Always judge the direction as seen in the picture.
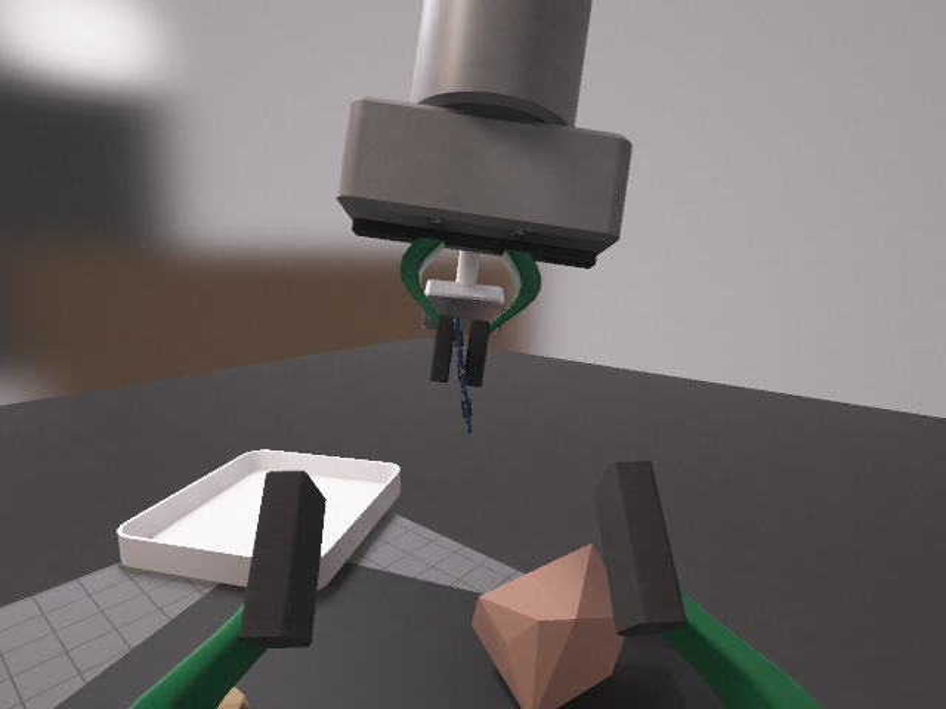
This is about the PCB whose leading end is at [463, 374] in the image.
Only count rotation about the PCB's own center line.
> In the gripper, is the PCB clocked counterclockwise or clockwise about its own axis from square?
counterclockwise
